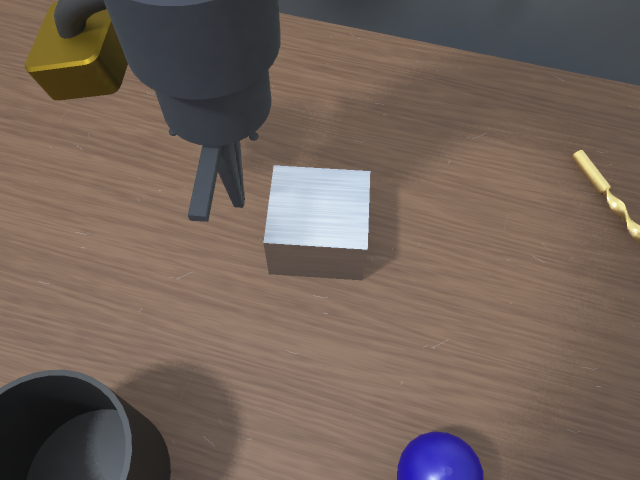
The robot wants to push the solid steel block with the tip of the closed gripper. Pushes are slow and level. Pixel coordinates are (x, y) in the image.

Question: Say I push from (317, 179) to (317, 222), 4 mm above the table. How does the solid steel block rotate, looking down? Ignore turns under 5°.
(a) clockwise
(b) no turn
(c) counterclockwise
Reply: b
